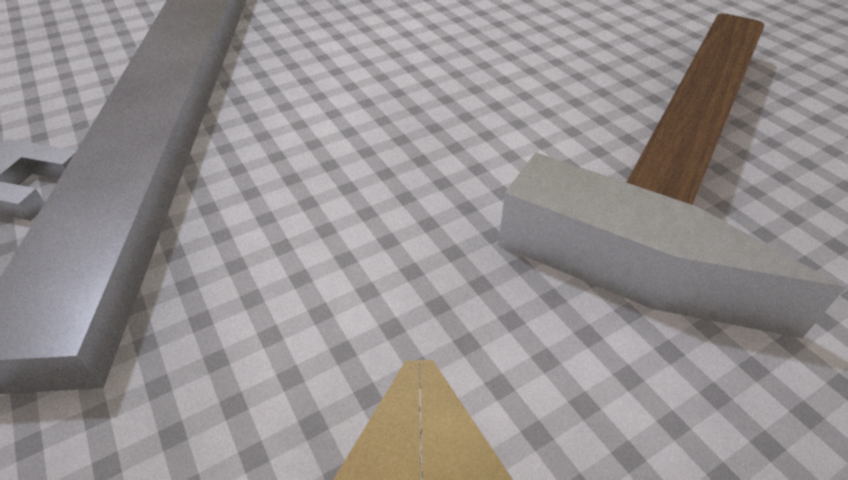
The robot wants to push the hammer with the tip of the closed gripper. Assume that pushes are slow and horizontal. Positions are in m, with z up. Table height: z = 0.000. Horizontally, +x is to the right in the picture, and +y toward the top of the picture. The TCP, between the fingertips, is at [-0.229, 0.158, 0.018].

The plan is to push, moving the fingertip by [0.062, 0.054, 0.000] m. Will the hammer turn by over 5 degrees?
No

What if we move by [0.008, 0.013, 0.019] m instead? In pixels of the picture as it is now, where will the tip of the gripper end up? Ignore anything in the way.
[457, 287]

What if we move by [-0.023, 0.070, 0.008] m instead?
[343, 164]

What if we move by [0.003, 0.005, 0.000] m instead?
[432, 364]
